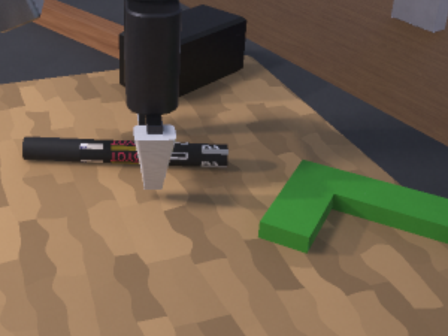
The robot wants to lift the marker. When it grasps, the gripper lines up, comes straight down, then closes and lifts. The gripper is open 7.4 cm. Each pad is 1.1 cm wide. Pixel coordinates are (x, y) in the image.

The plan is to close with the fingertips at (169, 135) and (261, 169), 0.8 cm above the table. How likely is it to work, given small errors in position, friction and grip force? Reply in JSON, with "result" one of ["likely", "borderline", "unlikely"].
{"result": "borderline"}
